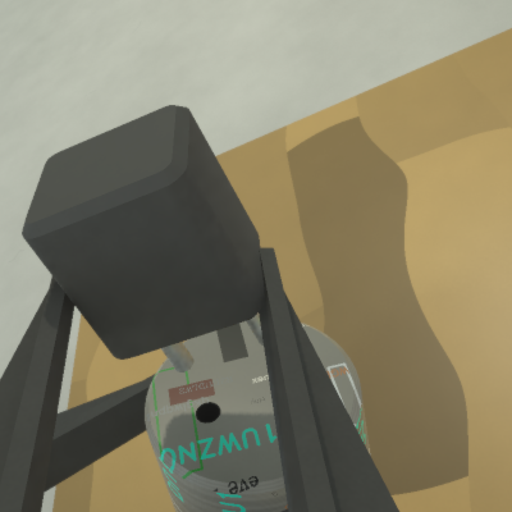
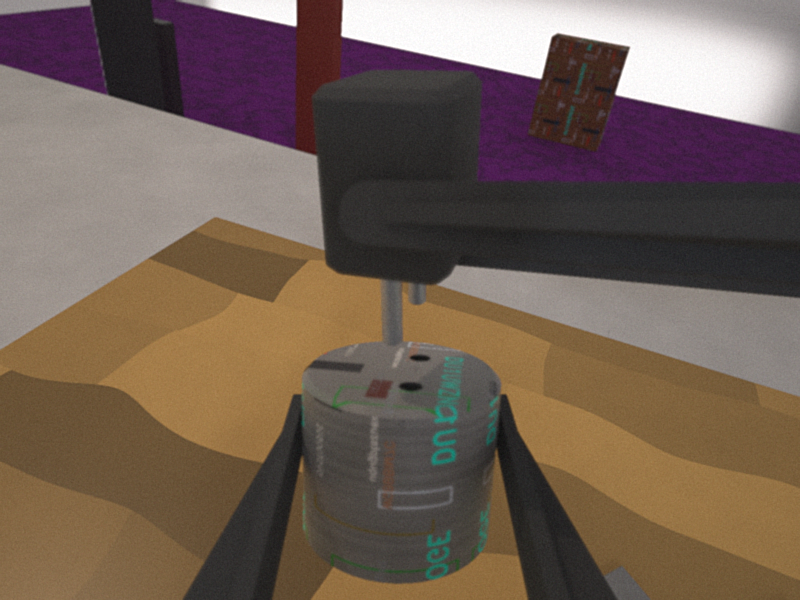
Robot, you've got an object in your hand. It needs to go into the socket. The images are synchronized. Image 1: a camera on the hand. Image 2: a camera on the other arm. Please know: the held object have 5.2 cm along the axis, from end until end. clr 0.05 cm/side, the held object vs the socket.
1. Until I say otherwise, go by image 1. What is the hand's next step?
Tilt the object's rear end 14° to the right, pivoting on its tip. Roll it 9° anticlockwise, as seen from its rear end. Shift the object 2.5 mm to the right and 2.6 mm toward the viewer. Then guide it straight in.
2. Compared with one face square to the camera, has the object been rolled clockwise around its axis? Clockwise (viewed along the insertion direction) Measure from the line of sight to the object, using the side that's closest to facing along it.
yes
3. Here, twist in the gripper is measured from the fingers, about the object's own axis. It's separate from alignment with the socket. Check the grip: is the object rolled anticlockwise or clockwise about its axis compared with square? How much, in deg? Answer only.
3° clockwise
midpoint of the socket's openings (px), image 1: (251, 401)
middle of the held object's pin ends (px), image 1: (226, 352)
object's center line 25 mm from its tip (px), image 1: (172, 268)
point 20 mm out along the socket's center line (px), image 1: (234, 333)
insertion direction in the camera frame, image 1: [0.23, 0.85, 0.47]
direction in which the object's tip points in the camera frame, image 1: [0.45, 0.77, 0.44]
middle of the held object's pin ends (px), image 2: (405, 320)
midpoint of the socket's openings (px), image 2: (415, 371)
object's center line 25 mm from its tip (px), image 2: (404, 216)
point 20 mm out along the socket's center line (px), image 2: (419, 289)
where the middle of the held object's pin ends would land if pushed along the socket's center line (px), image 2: (403, 374)
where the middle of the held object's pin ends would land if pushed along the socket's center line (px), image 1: (238, 395)
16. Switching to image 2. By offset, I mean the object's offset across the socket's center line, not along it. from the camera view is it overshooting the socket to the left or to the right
to the left
